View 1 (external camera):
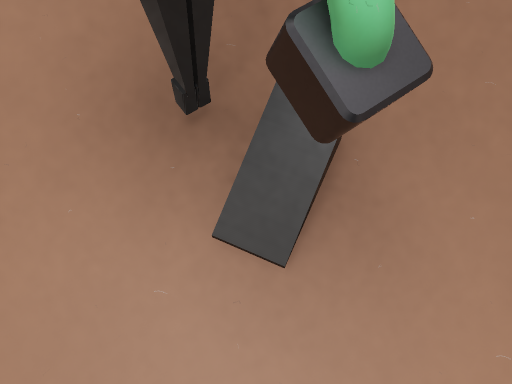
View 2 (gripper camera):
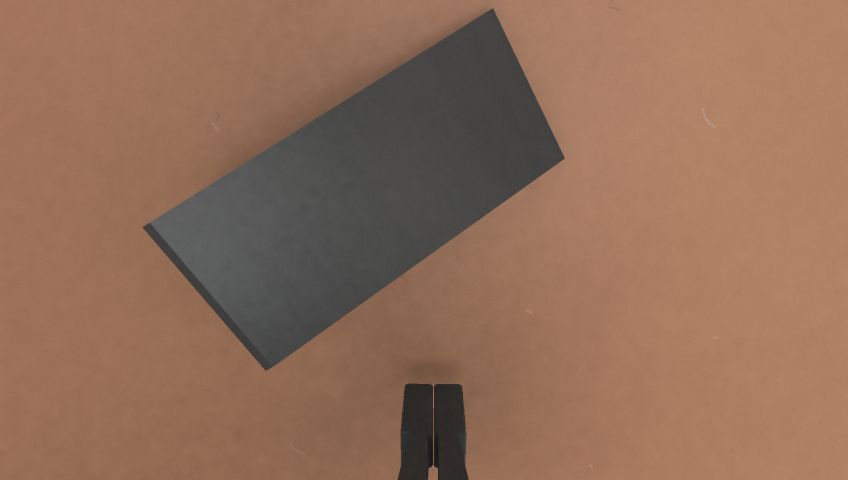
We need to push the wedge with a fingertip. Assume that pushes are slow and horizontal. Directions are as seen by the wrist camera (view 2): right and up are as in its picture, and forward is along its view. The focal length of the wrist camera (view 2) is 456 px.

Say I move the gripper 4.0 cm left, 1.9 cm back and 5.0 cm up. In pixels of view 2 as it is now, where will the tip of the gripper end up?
(273, 225)

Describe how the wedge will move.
It slides, and turns clockwise by about 35° (seen from above).

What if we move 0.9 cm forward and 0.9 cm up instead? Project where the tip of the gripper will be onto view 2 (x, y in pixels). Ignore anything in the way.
(432, 361)
